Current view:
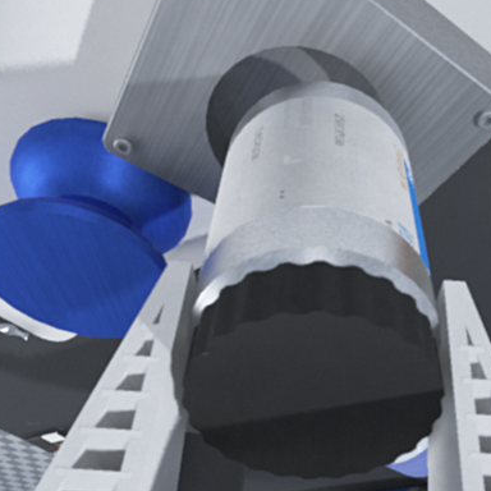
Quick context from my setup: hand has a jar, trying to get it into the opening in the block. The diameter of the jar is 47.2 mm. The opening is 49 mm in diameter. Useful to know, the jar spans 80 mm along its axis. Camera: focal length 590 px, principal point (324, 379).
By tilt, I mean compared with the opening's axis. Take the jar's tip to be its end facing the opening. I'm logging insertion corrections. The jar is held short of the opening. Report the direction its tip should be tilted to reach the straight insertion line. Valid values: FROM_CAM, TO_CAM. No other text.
TO_CAM
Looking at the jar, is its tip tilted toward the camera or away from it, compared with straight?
away
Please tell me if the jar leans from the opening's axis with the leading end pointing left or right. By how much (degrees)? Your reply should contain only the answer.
Left, 1 degree
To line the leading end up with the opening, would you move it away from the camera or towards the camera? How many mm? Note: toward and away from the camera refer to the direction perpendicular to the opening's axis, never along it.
Towards, 2 mm
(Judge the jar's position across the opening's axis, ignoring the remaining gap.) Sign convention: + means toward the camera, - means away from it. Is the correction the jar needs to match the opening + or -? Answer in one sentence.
The correction is +.
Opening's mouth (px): (297, 137)
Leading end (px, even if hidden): (318, 171)
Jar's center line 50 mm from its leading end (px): (315, 294)
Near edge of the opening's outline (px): (302, 46)
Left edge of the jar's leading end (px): (235, 164)
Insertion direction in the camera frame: [0.04, -0.85, 0.52]
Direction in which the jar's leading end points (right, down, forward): [0.00, -0.74, 0.67]
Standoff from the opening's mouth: 11 mm
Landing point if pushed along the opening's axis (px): (319, 145)
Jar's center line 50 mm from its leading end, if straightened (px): (308, 324)
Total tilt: 11 degrees
